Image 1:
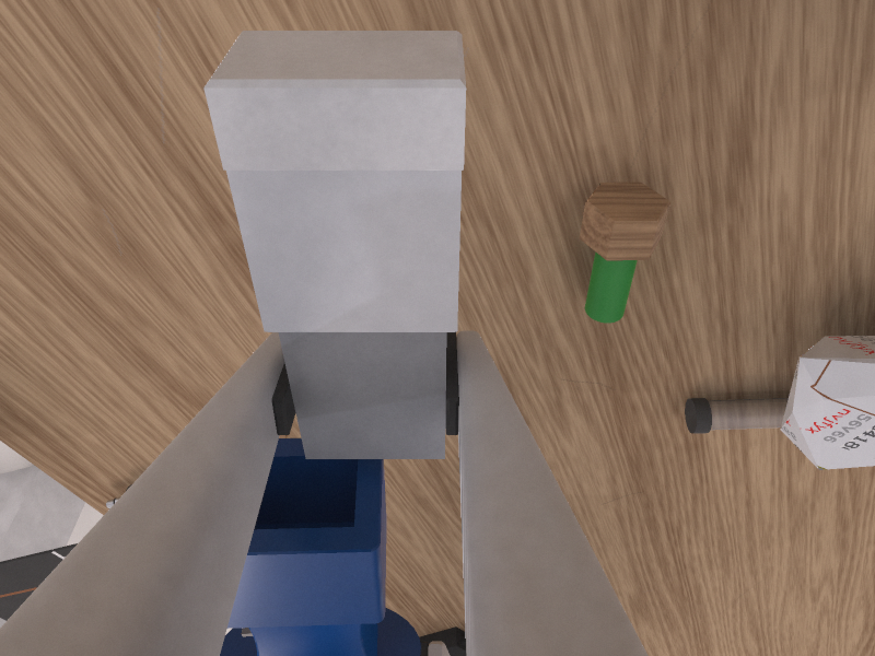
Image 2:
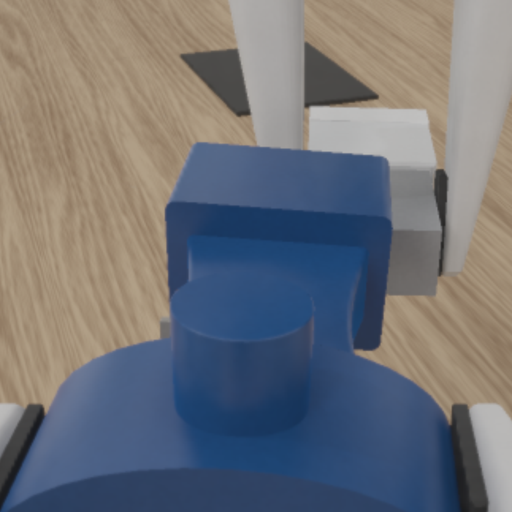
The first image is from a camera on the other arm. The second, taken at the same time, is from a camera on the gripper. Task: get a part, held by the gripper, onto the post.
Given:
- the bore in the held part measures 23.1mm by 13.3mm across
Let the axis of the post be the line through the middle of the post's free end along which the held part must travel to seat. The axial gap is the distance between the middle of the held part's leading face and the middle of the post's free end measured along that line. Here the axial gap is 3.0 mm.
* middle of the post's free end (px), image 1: (378, 429)
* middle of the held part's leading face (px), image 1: (282, 490)
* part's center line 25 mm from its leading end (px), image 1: (300, 570)
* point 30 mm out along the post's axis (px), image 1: (387, 528)
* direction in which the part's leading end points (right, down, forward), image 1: [0.02, -0.75, -0.67]
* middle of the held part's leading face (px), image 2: (288, 213)
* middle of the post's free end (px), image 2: (375, 262)
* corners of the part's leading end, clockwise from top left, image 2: (190, 140), (390, 155), (378, 279), (194, 266)
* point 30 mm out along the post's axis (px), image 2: (381, 354)
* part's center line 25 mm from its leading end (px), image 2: (276, 284)
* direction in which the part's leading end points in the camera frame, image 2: [0.01, -0.60, 0.80]
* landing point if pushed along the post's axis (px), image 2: (289, 205)
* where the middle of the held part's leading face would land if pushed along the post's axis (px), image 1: (279, 479)
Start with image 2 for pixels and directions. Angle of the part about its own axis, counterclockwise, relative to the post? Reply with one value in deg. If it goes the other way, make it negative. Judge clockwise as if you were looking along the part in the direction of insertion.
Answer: -2
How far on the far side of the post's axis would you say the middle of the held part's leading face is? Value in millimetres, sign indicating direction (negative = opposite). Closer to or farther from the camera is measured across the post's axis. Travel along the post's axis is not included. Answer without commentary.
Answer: -10.0
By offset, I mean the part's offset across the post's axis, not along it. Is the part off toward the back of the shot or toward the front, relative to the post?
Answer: Toward the front
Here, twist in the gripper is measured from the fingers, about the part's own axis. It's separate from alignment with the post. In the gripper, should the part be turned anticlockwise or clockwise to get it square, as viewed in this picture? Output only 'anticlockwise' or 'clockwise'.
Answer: anticlockwise
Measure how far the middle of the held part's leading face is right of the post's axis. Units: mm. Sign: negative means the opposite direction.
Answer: -14.4
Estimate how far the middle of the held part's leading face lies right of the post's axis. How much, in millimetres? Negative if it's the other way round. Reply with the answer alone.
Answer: -14.4
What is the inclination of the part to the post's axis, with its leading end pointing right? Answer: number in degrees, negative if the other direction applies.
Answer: +1
